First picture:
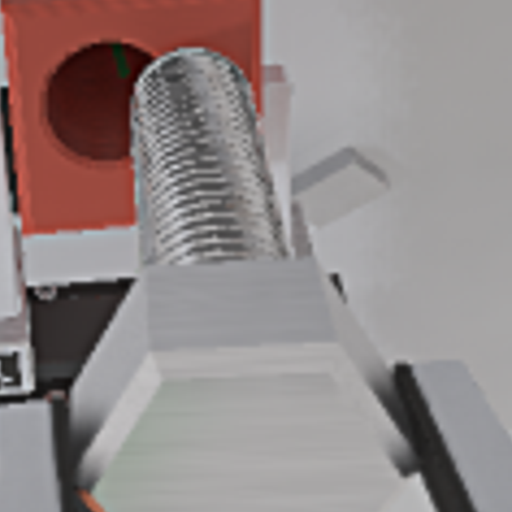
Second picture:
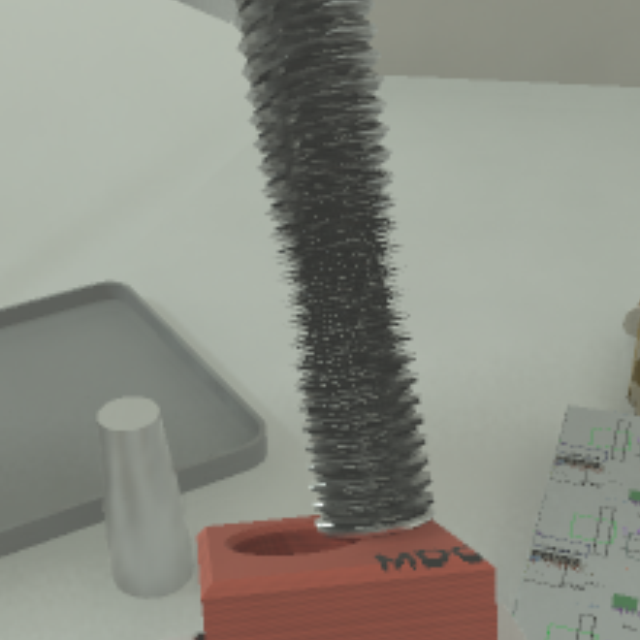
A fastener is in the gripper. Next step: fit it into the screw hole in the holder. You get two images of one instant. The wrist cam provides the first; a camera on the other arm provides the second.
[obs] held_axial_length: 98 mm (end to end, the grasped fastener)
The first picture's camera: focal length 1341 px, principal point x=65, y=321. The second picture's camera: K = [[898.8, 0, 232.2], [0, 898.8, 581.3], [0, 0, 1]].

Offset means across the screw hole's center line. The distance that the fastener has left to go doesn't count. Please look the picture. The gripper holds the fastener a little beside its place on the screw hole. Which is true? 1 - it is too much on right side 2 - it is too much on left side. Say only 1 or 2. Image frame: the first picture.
1
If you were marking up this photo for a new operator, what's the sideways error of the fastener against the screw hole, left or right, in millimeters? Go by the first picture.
Right, 12.8 mm
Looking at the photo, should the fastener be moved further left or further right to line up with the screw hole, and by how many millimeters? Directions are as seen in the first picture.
Further left, 12.8 mm
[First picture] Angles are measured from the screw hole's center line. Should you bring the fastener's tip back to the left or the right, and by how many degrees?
The left, 5°
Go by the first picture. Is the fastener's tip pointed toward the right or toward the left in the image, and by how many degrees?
Toward the right, 5°
